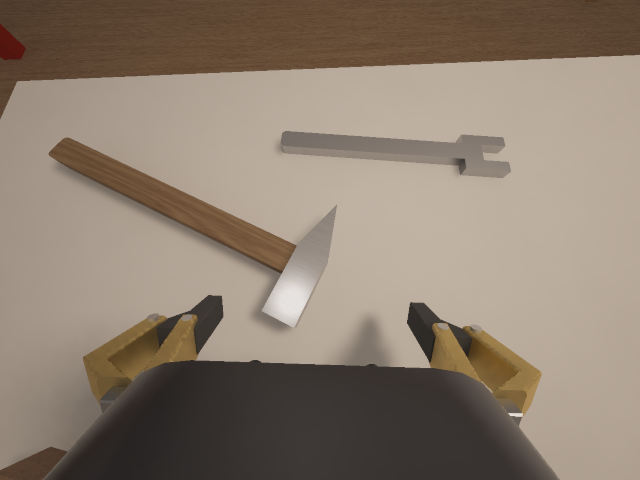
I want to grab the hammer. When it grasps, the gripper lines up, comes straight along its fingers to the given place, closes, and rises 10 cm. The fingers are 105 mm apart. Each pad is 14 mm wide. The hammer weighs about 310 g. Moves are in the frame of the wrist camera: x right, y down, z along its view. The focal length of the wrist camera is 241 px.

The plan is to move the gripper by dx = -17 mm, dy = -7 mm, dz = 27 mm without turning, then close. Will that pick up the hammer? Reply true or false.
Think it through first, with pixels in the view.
Open fingertips: (213, 284) and (368, 289)
Their height above the table: 10 mm
Way in: clear.
The fingers overlap it by 20 mm from their tips.
Width at the pads: 33 mm
Once gripped, the pads press on it head-on.
Weight: about 310 g
Center of mass: (284, 261)
The pads can hold that.
Answer: true

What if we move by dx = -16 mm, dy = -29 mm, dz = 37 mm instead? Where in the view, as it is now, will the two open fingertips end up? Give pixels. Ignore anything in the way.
(220, 252) and (366, 257)

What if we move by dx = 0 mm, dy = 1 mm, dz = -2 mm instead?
(221, 309) and (409, 316)
